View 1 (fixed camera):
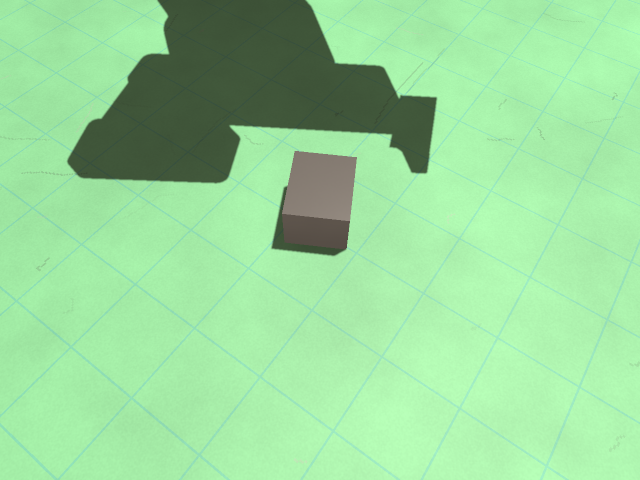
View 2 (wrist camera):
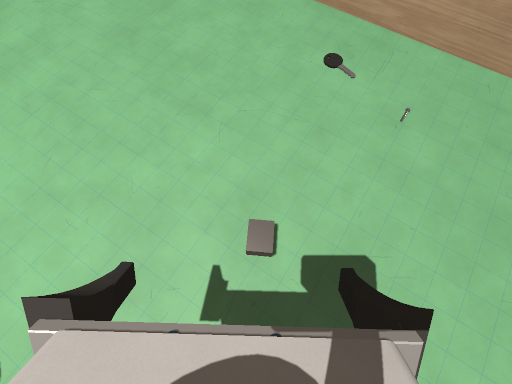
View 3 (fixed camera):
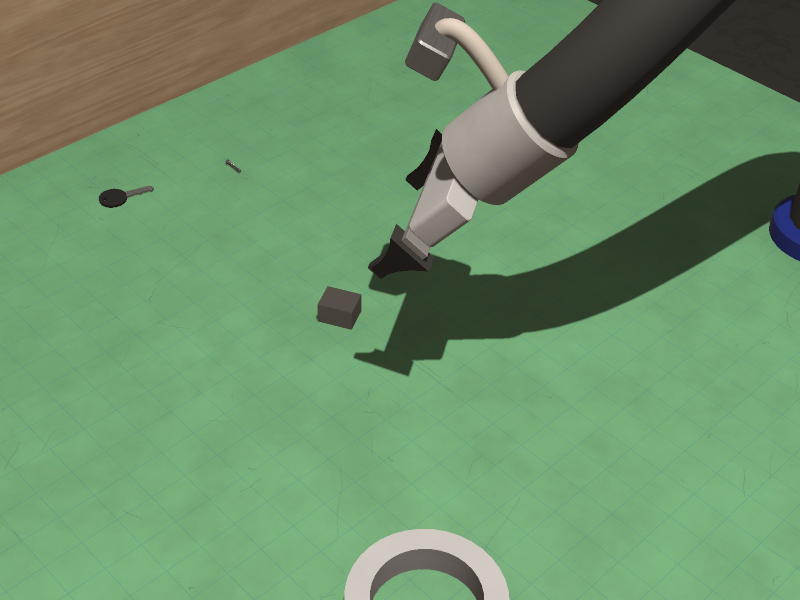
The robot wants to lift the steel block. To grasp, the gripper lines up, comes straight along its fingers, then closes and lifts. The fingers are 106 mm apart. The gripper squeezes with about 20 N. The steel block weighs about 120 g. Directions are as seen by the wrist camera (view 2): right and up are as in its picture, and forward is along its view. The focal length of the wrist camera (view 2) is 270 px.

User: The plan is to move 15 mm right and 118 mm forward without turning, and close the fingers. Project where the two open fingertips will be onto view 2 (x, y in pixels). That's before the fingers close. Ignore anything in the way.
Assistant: (206, 236) and (316, 239)

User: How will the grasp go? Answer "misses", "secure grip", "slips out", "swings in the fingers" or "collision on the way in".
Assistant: secure grip

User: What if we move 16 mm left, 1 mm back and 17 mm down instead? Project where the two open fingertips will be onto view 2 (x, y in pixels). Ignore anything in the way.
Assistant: (103, 306) and (308, 312)
